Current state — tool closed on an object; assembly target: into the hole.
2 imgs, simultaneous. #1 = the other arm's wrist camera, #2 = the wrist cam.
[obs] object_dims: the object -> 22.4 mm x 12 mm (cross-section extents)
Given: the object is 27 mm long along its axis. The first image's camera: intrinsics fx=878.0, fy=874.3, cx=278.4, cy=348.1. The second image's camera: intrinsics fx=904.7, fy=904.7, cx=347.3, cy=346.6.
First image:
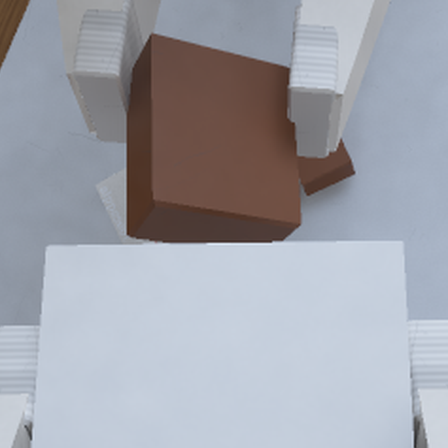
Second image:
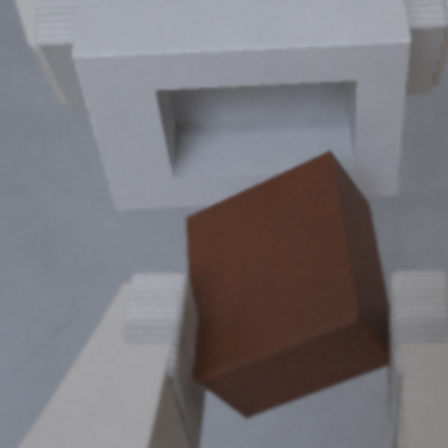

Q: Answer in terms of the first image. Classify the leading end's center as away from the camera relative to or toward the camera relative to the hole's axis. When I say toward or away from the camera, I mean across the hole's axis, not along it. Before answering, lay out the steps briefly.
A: The first image: leading end at (214, 233), hole at (222, 284)
The second image: leading end at (278, 207), hole at (260, 132)
Let g be the gap along the axis, d the offset away from the first image's camera, and s the offset to the right in the first image
s ≈ -1.3 mm
In the first image it looks 7.3 mm out along the axis: 0.93 g - 0.36 d = 7.3
In the second image it looks 10.1 mm out along the axis: 0.67 g + 0.74 d + 0.09 s = 10.1
Solving: g = 9.8 mm, d = 5.0 mm
Answer: away

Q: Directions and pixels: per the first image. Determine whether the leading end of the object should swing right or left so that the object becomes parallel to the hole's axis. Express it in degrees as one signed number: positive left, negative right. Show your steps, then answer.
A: Leading end at (214, 233)
20 mm back along its center line: (210, 112)
If it were straight, that would be at (215, 112)
The difference has a component of 5.7 px left
At about 6.65 px/mm, that's 5.7 / 6.65 = 0.9 mm
Its back end leans asin(0.9 / 20) = 3° that way, so its leading end points right
Answer: 3

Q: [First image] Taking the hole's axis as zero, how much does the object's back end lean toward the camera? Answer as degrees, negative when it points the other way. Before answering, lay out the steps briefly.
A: Leading end at (214, 233)
20 mm back along its center line: (210, 112)
If it were straight, that would be at (215, 112)
The difference has a component of 0.6 px away from the camera
At about 3.62 px/mm, that's 0.6 / 3.62 = 0.2 mm
Its back end leans asin(0.2 / 20) = 1° that way, so its leading end points toward the camera
Answer: -1

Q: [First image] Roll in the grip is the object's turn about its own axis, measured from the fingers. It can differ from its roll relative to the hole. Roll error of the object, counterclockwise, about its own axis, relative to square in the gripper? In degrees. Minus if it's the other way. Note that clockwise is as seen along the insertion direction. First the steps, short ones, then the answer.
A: Across its leading end, its midline runs from (143, 222) to (280, 243)
Square in the fingers, that would run from (140, 236) to (287, 230)
So it's rolled about 26° counterclockwise
Answer: 26

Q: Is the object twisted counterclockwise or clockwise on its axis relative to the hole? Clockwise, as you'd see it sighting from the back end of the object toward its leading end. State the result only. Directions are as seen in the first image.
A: counterclockwise
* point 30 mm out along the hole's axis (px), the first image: (225, 92)
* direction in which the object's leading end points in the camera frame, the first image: [0.05, 0.95, -0.30]
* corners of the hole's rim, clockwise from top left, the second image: (154, 90), (357, 80), (354, 169), (173, 179)
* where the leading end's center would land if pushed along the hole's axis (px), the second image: (275, 157)
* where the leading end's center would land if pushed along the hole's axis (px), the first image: (213, 296)

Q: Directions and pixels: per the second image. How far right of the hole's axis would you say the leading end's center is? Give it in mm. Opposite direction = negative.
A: 1.9

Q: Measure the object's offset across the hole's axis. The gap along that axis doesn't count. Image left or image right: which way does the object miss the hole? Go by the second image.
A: Image right
